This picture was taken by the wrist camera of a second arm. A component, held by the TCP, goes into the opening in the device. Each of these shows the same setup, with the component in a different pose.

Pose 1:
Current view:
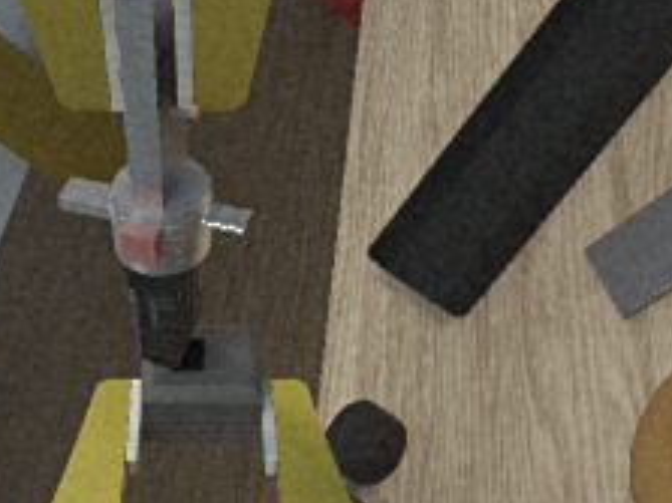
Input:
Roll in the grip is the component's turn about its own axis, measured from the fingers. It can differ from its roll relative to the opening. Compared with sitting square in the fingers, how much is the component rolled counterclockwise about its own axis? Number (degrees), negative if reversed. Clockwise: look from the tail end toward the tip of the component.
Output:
-17
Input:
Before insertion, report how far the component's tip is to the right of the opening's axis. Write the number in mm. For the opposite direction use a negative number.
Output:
-4
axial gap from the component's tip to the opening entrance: 1 mm

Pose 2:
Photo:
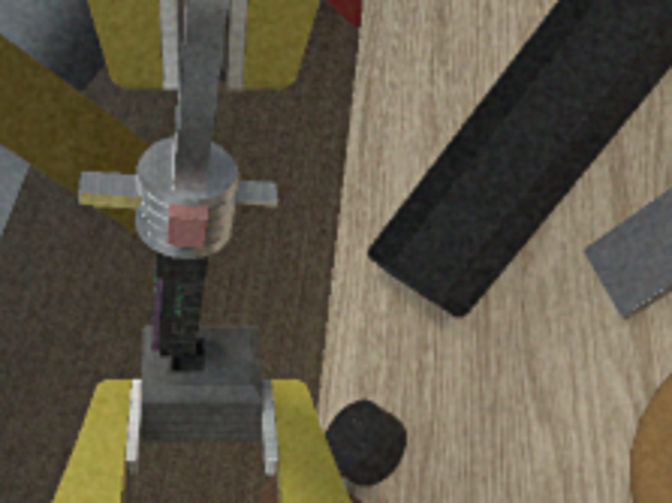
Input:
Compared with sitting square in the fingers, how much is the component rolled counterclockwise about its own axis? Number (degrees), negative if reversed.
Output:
0
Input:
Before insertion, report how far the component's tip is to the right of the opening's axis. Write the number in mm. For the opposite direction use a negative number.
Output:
-3
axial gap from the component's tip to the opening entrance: 3 mm

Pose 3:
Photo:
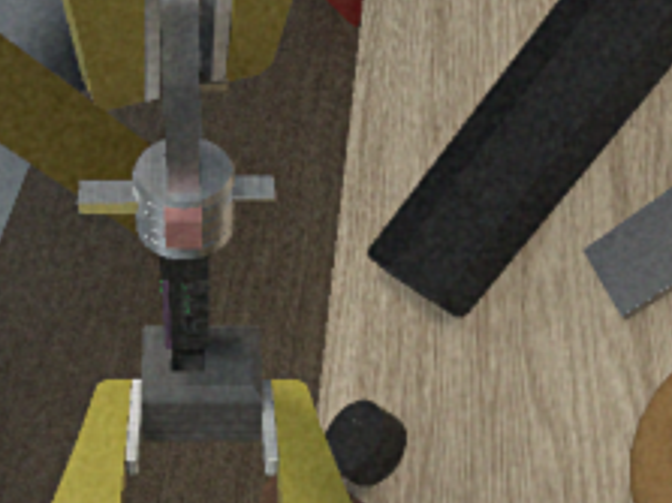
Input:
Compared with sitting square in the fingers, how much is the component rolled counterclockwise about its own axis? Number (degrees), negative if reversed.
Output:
-22
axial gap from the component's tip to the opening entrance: 2 mm

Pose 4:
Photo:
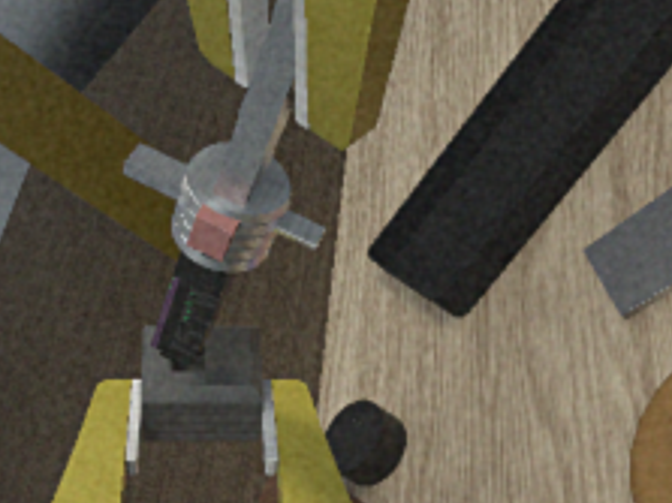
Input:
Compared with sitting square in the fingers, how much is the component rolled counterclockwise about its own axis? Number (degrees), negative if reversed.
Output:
+30
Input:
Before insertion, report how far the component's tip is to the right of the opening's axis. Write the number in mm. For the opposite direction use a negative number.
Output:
-2
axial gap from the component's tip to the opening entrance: 7 mm

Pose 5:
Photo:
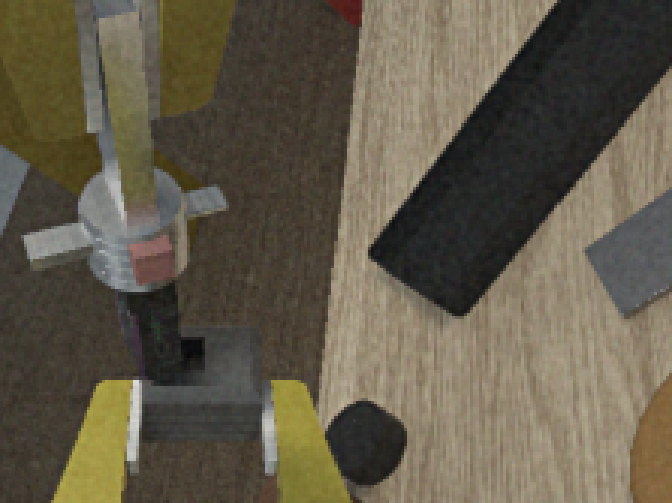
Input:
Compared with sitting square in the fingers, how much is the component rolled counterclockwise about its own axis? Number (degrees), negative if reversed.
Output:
0
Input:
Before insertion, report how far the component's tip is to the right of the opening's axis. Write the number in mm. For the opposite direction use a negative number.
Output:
-7
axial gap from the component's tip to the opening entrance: 3 mm

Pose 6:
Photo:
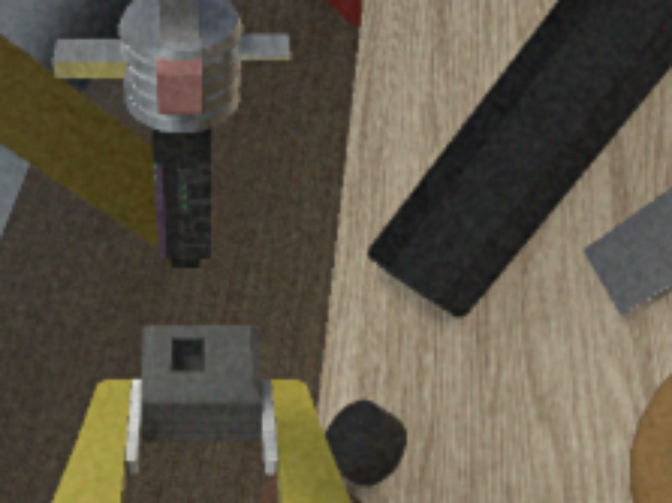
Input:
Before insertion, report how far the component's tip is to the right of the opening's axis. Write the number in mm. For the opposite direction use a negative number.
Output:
0
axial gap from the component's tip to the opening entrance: 26 mm

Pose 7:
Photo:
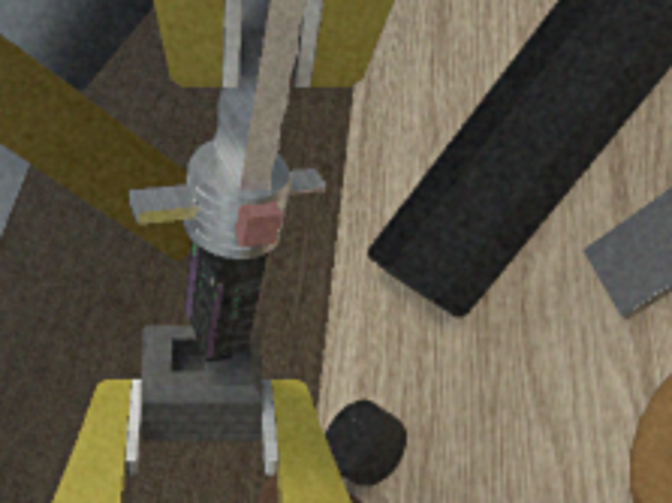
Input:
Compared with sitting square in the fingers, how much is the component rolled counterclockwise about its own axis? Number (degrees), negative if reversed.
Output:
+18
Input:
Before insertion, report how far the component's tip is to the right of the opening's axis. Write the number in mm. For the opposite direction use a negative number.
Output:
+5
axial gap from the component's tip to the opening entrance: 3 mm

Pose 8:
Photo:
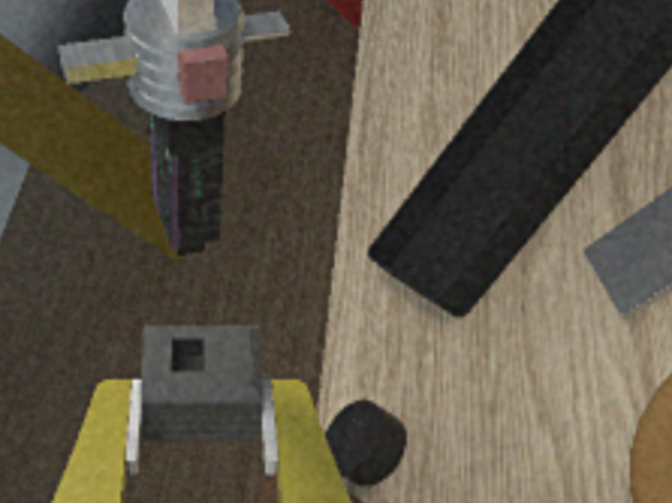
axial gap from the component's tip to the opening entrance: 26 mm
